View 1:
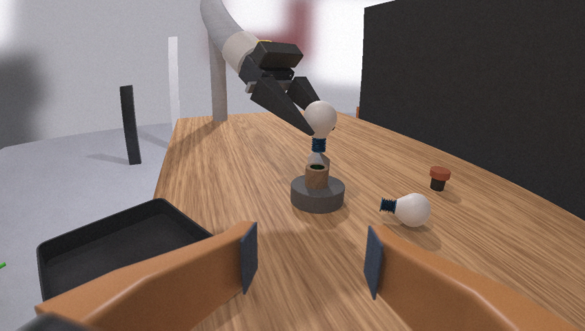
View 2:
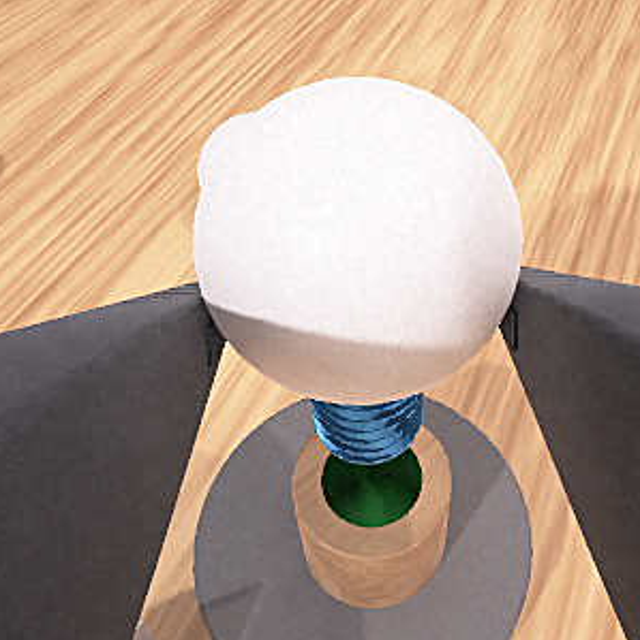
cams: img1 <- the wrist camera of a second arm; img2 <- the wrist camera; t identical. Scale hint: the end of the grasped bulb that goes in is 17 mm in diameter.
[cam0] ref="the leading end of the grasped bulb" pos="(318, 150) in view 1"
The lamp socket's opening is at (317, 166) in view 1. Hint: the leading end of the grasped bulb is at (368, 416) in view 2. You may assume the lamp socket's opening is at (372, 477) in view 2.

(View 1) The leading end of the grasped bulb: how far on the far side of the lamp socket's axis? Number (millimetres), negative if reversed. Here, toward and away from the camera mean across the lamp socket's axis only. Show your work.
View 1: leading end at (318, 150), lamp socket at (317, 166)
View 2: leading end at (368, 416), lamp socket at (372, 477)
Let g be the gap along the axis, d the offset away from view 1's camera, and s the offset to the right in view 1
s ≈ 0.2 mm
In view 1 it looks 18.4 mm out along the axis: 0.93 g + 0.36 d = 18.4
In view 2 it looks -0.2 mm across the axis (right is positive): -0.8 d - 0.6 s = -0.2
Solving: g = 19.7 mm, d = 0.1 mm
=> +0.1

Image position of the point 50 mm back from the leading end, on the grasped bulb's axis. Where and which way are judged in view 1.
(320, 107)

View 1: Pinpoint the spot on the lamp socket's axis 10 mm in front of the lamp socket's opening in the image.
(317, 158)

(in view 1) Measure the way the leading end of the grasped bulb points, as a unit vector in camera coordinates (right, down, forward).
[-0.02, 0.93, 0.35]

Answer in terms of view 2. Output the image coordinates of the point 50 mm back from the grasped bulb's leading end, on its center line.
(356, 165)

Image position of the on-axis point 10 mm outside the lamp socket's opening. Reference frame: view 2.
(370, 448)

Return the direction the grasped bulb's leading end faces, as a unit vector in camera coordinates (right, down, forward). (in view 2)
[-0.01, 0.71, 0.70]

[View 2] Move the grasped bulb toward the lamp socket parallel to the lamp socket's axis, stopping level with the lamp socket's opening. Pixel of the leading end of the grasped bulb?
(371, 477)

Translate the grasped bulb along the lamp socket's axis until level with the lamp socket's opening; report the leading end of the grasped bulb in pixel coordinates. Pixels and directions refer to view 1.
(317, 166)
